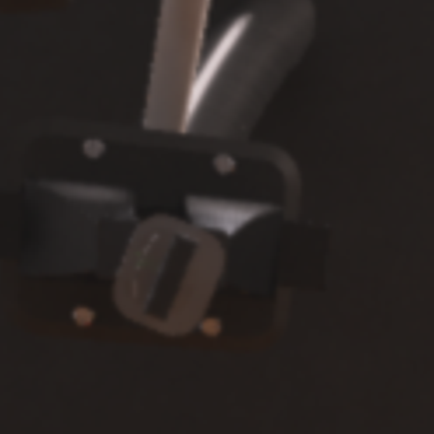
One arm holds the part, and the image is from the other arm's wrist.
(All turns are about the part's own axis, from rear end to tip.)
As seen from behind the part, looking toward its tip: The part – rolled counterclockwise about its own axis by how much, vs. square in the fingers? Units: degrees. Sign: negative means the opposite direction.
18.1

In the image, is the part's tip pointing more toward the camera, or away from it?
Toward
